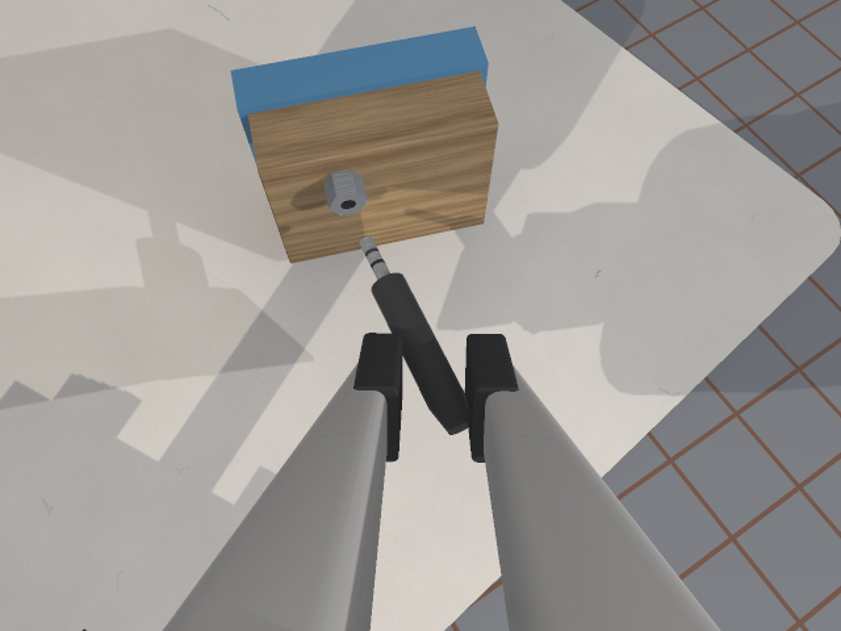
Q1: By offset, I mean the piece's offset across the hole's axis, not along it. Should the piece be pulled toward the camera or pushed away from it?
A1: pulled
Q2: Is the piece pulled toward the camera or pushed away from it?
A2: pushed
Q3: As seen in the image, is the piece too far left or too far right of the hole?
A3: Too far right
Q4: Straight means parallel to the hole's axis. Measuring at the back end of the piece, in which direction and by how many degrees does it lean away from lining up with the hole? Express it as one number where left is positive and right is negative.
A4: -11°
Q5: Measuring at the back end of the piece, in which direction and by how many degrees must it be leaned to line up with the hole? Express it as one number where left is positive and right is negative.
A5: +11°
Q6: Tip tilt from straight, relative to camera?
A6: 3° away from the camera.
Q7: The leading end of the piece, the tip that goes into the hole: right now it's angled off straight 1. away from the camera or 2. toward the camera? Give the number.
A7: 1
